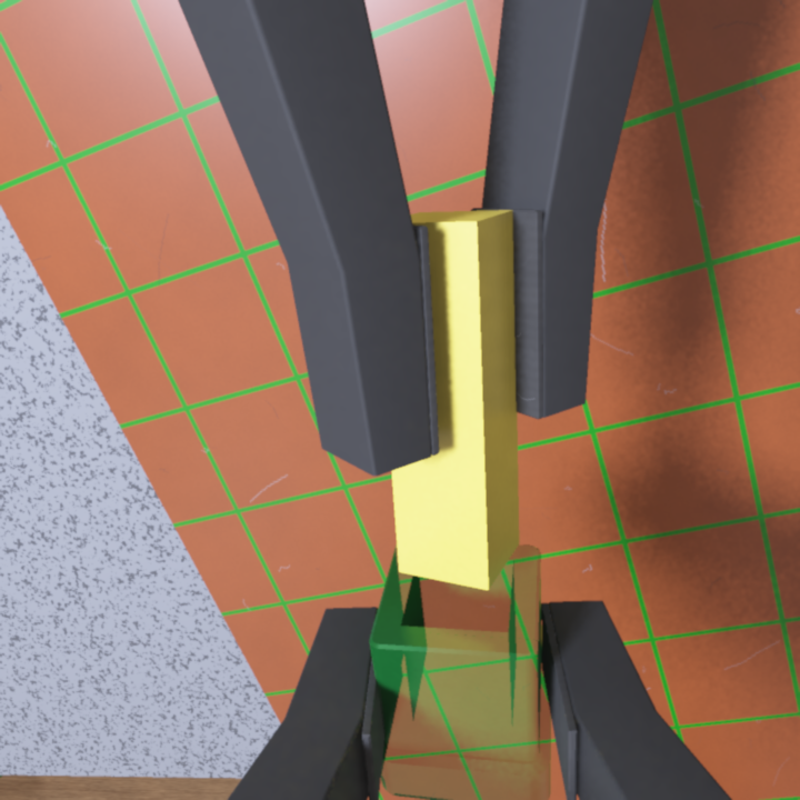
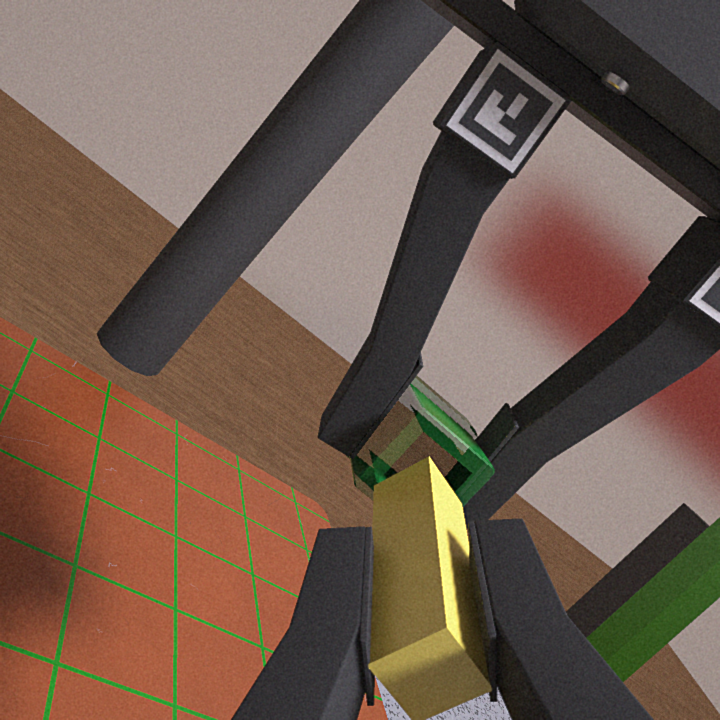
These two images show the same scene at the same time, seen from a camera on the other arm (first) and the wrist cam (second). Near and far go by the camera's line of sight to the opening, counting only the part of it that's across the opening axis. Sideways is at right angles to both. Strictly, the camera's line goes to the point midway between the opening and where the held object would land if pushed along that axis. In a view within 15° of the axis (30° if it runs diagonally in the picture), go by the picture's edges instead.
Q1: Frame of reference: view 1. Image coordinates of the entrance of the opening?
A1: (459, 591)
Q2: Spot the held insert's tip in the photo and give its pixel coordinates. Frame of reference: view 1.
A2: (460, 557)
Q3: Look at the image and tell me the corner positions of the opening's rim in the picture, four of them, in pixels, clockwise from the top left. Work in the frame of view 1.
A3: (417, 555), (513, 559), (508, 632), (400, 625)
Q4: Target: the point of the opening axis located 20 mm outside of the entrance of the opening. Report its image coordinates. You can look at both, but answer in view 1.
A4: (450, 472)
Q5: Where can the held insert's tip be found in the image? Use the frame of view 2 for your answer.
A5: (417, 494)
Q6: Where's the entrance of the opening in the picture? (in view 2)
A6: (425, 477)
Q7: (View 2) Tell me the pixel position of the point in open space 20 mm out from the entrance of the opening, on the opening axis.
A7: (443, 522)
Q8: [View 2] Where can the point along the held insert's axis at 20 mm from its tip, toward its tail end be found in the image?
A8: (422, 556)
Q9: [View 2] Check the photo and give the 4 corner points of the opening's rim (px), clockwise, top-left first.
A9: (423, 431), (472, 473), (426, 521), (376, 481)
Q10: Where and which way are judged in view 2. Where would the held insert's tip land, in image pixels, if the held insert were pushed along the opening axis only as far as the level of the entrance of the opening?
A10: (415, 487)
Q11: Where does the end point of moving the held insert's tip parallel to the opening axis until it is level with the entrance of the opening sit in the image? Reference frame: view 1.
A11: (462, 576)
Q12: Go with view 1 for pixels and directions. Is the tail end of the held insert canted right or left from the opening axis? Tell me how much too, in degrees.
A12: right, 1.6°
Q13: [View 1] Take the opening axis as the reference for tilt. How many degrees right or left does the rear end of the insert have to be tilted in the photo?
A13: 1.6° left.
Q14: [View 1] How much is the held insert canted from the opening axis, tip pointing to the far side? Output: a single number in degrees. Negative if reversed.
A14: -10.1
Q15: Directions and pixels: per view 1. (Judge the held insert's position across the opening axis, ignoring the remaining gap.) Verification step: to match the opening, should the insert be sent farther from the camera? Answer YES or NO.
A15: NO
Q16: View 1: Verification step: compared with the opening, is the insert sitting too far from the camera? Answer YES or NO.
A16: YES
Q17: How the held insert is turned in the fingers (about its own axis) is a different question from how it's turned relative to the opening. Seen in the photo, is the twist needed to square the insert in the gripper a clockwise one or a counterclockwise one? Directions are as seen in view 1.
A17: It's a clockwise twist.
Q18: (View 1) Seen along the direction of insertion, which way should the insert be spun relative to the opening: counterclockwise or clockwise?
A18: It should be spun counterclockwise.
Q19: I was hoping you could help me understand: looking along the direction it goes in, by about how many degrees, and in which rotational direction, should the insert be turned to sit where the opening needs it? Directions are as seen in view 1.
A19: 15.3° counterclockwise
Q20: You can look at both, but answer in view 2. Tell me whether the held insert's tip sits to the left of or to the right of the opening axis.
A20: left
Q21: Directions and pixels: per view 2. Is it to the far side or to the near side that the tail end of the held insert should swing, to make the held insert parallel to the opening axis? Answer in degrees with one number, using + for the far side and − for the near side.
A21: -4.7
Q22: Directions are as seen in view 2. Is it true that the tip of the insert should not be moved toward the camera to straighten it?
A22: Yes
